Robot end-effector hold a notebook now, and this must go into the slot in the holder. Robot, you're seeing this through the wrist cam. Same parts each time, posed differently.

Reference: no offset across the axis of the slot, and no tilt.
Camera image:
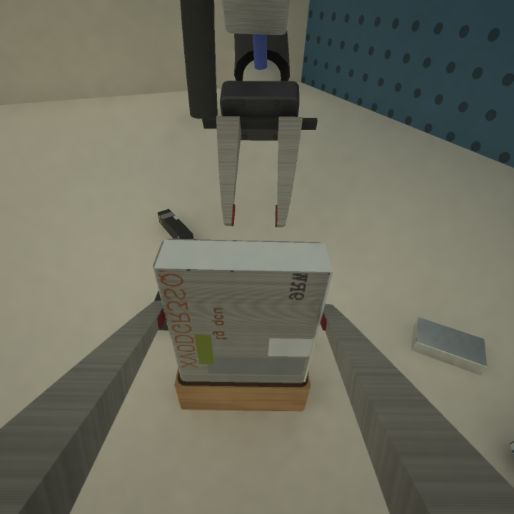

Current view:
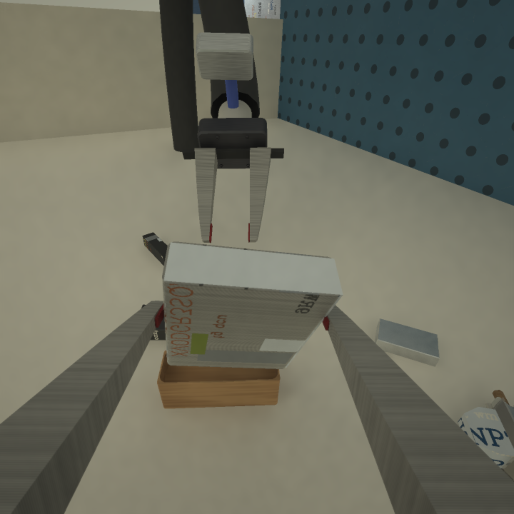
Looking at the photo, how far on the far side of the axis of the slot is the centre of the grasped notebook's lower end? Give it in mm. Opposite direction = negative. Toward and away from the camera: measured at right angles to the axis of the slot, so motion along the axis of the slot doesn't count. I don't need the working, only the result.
-6

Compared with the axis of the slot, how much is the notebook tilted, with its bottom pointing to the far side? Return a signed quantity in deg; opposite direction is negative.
17.3

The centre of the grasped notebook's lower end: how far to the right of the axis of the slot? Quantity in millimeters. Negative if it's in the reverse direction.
7

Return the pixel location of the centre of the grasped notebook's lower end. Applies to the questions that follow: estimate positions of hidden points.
[228, 350]

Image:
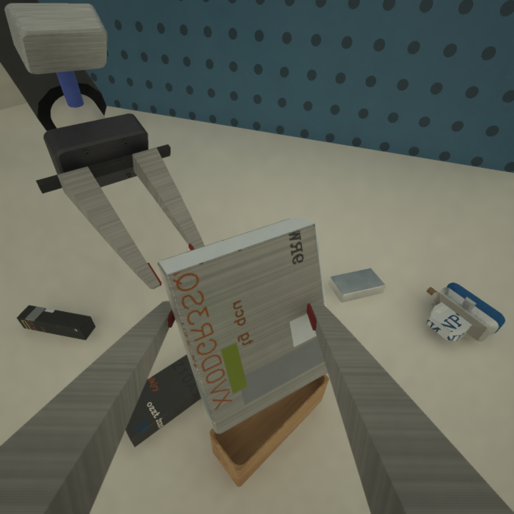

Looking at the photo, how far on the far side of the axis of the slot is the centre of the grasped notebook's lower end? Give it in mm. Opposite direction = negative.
-4

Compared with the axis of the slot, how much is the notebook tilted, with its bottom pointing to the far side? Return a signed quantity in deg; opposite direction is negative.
-16.5

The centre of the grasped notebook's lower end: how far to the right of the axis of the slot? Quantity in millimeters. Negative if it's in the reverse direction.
-3

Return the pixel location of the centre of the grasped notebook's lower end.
[270, 388]

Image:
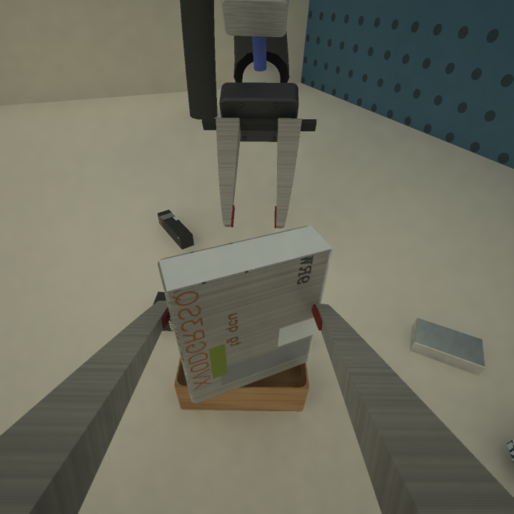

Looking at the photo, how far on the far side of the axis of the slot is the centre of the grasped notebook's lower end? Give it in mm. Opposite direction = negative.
-1

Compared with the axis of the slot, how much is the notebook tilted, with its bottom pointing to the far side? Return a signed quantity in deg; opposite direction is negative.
-0.7

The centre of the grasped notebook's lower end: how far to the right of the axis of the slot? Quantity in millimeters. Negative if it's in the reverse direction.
4

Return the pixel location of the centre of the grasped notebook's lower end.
[248, 366]
